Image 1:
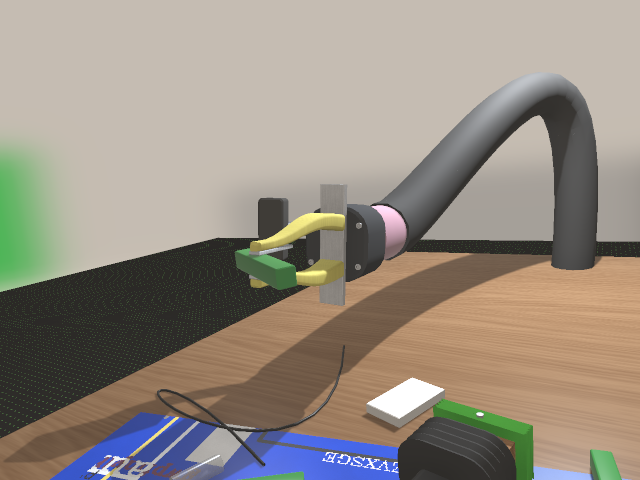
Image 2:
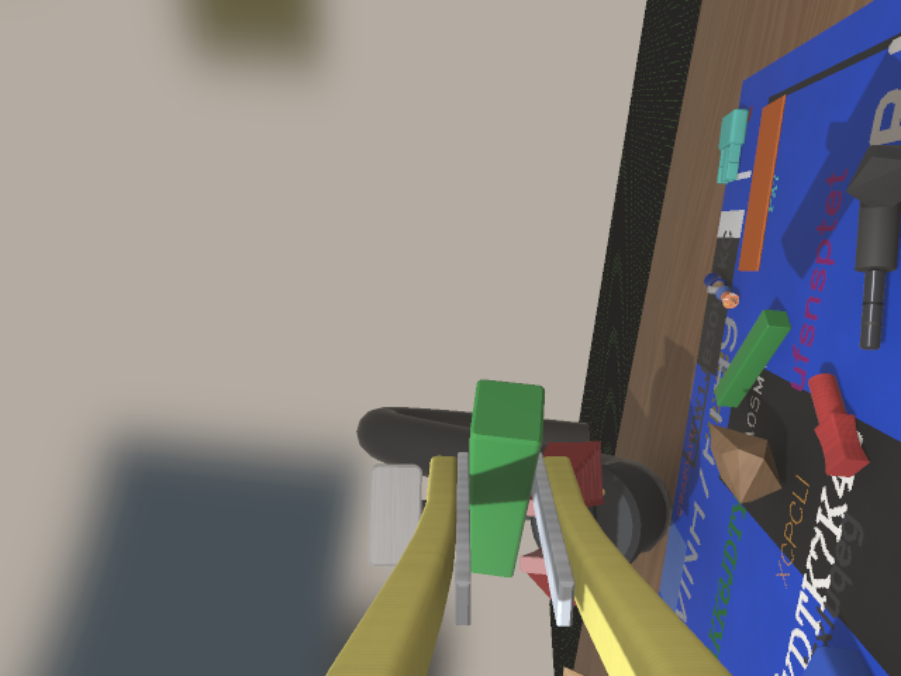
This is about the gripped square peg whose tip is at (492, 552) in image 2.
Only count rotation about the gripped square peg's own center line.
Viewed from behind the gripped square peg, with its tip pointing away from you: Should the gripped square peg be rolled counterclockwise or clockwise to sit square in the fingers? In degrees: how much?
7° counterclockwise
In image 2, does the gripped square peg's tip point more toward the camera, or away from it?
away
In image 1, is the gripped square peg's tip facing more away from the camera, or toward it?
toward
